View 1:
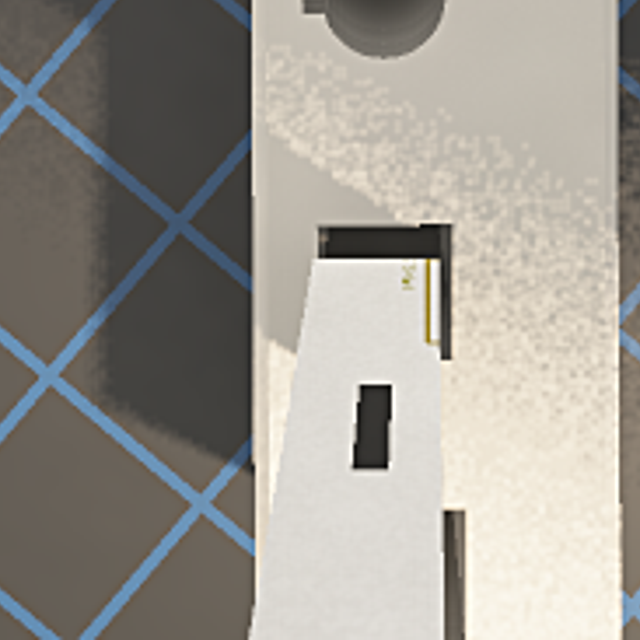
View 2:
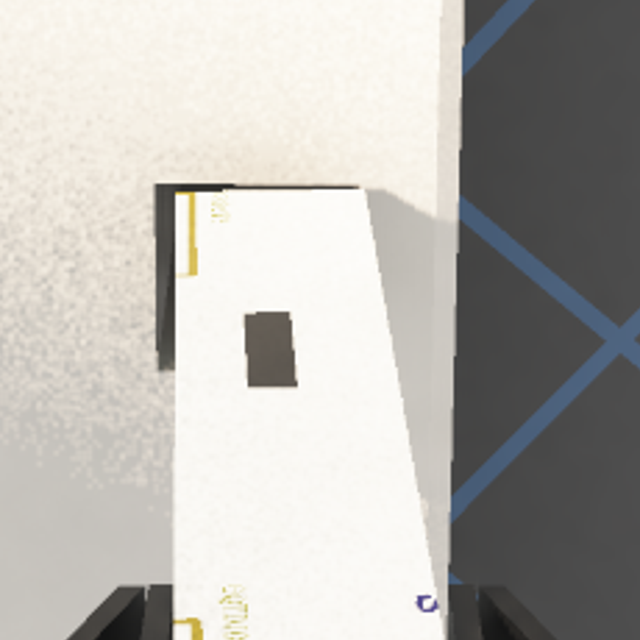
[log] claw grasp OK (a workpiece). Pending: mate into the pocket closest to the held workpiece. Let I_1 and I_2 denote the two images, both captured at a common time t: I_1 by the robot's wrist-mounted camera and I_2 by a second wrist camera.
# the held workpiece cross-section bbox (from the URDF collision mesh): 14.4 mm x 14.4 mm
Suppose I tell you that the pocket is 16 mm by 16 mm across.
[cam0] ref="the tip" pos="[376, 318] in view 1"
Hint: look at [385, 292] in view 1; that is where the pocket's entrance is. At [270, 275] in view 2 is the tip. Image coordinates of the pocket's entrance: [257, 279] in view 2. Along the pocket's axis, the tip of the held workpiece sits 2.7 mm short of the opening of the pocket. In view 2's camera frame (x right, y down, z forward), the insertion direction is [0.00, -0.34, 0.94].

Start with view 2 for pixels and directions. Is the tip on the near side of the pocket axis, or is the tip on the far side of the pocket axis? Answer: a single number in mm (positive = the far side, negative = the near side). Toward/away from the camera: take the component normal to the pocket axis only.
-1.5
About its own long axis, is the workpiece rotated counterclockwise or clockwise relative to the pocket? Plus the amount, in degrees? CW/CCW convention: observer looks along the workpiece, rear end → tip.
0 degrees
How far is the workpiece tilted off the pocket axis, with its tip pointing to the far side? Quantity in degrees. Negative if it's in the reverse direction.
0
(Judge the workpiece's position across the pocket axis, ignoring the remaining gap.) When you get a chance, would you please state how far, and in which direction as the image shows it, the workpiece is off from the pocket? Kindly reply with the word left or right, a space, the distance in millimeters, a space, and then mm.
right 1.0 mm
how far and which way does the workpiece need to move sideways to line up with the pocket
1.0 mm left
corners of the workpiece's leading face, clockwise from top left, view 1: [319, 261], [432, 261], [434, 375], [320, 374]
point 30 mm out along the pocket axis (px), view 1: [389, 461]
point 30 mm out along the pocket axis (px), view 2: [249, 446]
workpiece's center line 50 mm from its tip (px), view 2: [295, 584]
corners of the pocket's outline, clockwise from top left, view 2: [154, 183], [360, 185], [357, 373], [156, 372]
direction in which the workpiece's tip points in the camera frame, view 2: [-0.04, -0.33, 0.94]
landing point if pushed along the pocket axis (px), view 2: [270, 262]
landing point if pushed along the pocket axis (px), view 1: [376, 305]
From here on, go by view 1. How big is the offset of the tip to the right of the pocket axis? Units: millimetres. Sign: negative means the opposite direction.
-1.1
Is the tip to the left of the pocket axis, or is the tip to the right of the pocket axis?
left
